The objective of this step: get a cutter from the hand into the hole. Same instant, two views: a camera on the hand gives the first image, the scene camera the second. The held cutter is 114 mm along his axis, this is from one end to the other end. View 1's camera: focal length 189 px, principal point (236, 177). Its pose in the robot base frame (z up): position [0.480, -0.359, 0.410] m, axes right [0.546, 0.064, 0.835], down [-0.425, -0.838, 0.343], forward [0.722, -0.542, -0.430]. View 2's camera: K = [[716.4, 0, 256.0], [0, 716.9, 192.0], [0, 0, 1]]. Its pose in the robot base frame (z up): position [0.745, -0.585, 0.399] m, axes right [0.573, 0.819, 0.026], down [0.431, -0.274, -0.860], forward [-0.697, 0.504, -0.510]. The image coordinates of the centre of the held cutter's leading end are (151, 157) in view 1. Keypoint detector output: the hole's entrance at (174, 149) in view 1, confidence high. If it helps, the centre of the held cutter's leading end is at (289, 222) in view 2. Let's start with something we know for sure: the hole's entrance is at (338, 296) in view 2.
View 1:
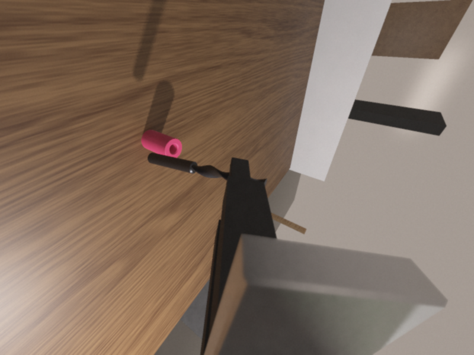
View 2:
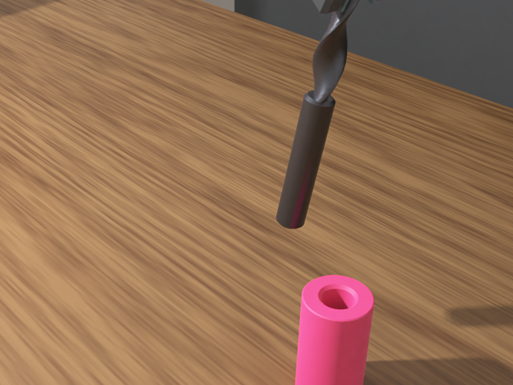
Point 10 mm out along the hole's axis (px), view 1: (180, 151)
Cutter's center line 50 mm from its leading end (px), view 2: (319, 99)
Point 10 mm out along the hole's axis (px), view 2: (340, 272)
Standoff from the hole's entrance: 0.0087 m
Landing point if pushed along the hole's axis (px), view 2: (288, 241)
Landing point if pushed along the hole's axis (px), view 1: (145, 155)
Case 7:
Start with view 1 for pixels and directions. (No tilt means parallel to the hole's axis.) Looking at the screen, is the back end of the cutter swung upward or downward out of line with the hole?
upward
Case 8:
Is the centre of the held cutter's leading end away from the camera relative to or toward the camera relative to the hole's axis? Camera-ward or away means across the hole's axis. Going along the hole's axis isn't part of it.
Toward
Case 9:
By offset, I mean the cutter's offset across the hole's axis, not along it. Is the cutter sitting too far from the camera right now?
No
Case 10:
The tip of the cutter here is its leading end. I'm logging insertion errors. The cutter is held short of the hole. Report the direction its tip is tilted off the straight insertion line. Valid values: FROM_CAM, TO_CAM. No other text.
TO_CAM
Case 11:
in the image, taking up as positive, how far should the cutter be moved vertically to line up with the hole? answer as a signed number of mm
+17.6 mm
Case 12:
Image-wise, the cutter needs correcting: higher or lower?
Higher
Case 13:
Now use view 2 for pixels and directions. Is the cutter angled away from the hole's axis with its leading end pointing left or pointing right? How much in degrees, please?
Left, 9 deg
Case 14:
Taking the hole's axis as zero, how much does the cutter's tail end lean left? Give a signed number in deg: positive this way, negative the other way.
-9
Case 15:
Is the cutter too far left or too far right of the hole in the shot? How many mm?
Left, 18.9 mm
